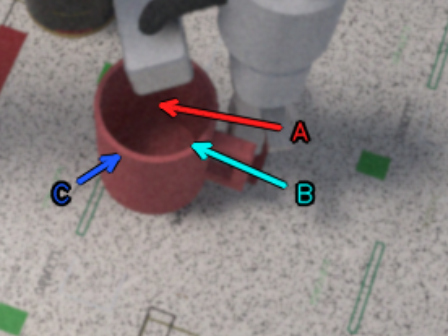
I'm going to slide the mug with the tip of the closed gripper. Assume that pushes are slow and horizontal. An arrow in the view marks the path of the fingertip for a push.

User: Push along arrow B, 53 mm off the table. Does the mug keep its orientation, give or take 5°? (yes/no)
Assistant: yes

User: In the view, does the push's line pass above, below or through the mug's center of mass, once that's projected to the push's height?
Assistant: Through it

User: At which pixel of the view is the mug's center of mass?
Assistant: (162, 144)

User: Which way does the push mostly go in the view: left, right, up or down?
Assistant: left

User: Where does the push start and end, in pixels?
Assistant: From (284, 185) to (195, 145)
